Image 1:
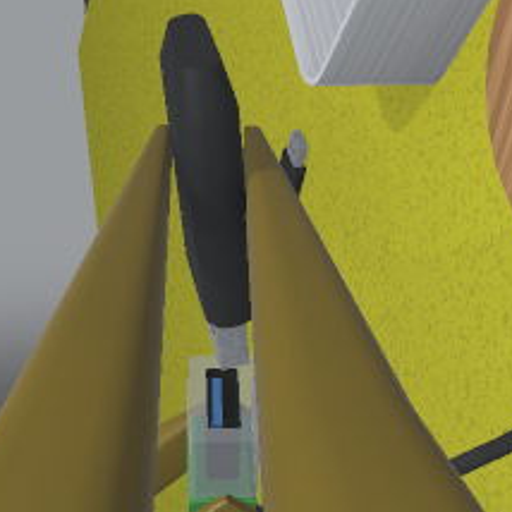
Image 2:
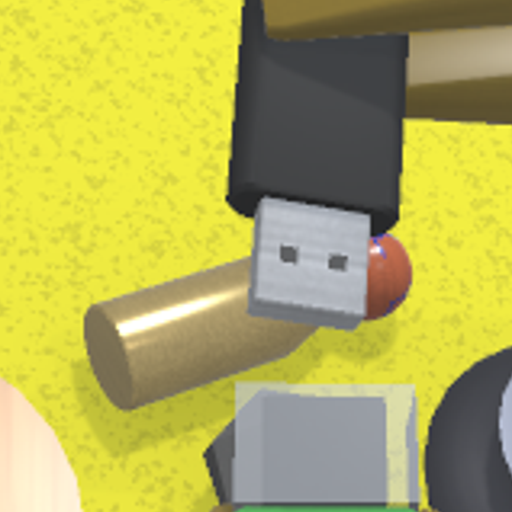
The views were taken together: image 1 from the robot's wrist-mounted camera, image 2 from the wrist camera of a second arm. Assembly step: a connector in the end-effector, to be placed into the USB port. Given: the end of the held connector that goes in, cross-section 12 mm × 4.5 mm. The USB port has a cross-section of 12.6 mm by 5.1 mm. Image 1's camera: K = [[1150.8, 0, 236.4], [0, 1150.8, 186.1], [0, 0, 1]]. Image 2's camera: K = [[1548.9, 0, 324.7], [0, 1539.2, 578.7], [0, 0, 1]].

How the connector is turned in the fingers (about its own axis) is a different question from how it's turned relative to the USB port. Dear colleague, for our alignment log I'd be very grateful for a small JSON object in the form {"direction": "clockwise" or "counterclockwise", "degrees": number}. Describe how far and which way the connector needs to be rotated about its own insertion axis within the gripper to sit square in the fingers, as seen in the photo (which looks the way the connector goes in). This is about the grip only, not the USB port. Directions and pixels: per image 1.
{"direction": "clockwise", "degrees": 13}
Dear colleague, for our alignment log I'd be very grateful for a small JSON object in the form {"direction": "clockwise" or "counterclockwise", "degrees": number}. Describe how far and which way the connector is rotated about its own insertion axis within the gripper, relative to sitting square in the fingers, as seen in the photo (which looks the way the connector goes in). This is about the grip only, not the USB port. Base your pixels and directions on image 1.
{"direction": "counterclockwise", "degrees": 13}
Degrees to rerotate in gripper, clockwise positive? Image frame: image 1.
+13°
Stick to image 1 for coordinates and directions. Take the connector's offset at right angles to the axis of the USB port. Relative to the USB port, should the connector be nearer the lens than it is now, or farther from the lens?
Nearer
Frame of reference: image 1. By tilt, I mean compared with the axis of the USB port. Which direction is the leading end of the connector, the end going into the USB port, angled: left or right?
right
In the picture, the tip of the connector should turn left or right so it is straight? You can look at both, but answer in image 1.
left
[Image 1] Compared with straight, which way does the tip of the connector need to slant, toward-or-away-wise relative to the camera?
Toward the camera
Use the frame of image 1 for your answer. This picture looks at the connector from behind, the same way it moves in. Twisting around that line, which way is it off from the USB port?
Counterclockwise.
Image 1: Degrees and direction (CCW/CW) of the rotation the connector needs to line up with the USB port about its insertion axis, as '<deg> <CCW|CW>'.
11 CW
